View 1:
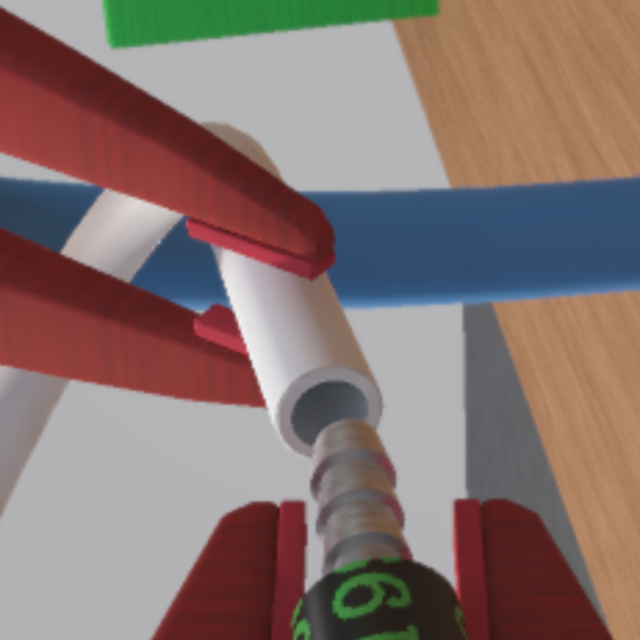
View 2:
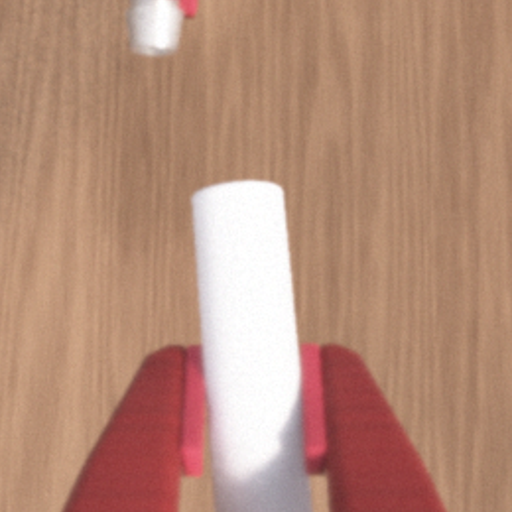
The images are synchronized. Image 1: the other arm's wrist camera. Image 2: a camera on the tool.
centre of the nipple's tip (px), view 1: (347, 445)
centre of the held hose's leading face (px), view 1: (329, 414)
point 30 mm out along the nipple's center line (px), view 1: (315, 251)
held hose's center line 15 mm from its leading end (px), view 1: (297, 335)
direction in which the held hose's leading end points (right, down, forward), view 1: [0.24, 0.38, -0.89]
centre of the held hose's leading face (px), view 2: (236, 192)
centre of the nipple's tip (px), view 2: (153, 50)
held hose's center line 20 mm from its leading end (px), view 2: (251, 367)
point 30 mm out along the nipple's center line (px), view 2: (150, 307)
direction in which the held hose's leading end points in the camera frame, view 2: [-0.09, -0.94, 0.32]
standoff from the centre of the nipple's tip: 17 mm
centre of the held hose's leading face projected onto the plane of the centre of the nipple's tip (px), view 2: (236, 50)
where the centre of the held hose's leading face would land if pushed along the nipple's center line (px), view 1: (349, 536)
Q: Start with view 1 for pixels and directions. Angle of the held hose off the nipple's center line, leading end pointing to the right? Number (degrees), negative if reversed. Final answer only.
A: 8
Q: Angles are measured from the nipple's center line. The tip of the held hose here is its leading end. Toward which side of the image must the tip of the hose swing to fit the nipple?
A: Left
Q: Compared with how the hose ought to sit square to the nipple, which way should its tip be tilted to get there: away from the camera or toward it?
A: Away from the camera
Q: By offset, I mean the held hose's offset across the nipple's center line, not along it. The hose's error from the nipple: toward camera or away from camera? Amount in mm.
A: Away from camera, 10 mm.
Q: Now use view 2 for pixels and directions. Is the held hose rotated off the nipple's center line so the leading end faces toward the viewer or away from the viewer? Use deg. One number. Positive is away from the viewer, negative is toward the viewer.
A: 7
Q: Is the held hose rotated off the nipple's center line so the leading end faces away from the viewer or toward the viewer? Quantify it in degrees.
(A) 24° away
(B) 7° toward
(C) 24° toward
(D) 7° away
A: D
